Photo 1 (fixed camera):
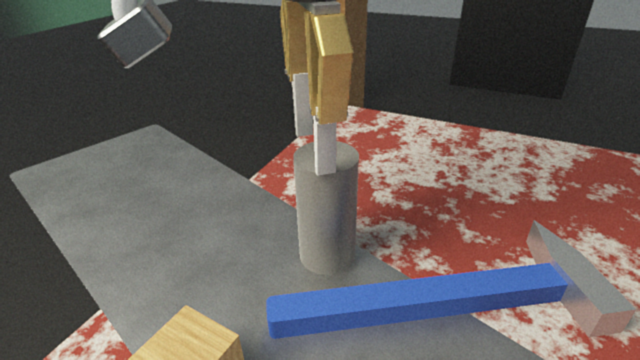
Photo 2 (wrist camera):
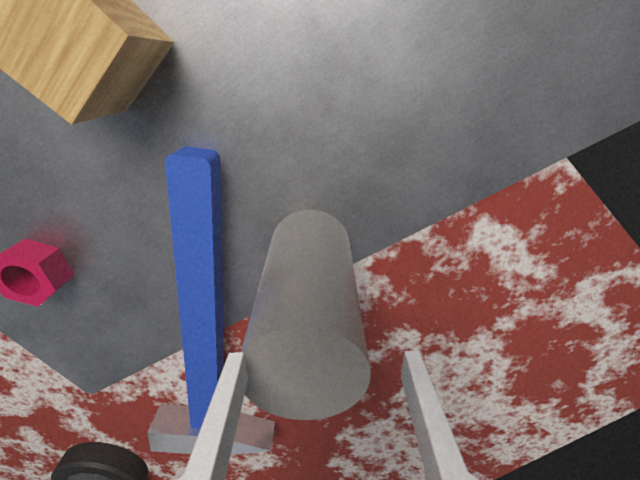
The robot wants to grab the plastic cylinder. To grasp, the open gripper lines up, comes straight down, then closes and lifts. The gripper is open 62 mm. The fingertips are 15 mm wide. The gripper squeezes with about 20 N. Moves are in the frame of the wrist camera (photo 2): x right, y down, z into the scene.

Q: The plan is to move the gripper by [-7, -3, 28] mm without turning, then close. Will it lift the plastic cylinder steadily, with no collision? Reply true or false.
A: true

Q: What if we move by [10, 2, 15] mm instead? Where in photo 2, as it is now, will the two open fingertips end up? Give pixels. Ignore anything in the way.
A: [275, 359] and [416, 357]

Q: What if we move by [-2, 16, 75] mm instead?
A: [269, 346] and [369, 345]

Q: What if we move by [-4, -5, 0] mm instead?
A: [235, 353] and [392, 351]

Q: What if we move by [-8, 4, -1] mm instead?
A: [226, 377] and [384, 375]

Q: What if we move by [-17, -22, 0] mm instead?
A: [203, 312] and [359, 310]

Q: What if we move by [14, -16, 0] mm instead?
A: [280, 325] and [437, 323]
